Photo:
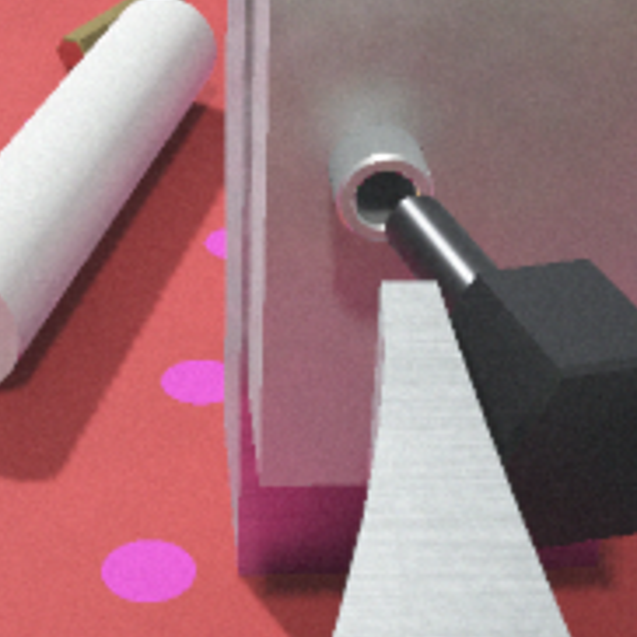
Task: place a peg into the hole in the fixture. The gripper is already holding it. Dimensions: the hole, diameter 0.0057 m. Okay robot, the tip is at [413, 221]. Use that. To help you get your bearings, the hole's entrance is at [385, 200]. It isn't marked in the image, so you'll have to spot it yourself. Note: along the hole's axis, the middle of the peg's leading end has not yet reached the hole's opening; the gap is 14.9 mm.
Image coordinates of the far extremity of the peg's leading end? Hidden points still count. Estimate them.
[419, 242]
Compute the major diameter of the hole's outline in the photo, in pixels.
63 px
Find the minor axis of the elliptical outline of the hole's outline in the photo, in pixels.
54 px
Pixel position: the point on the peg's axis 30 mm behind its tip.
[577, 419]
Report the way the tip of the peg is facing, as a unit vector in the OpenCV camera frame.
[-0.22, -0.48, 0.85]
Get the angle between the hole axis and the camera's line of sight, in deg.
28°
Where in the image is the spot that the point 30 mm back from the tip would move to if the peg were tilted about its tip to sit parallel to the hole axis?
[484, 437]
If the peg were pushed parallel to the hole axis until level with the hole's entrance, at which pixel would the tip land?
[387, 143]
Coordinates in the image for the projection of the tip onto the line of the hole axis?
[410, 281]
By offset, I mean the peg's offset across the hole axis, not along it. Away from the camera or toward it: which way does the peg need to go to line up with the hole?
away
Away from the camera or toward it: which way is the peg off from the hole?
toward
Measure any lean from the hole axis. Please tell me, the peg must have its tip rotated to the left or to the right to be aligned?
To the right.
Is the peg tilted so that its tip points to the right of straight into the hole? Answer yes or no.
no
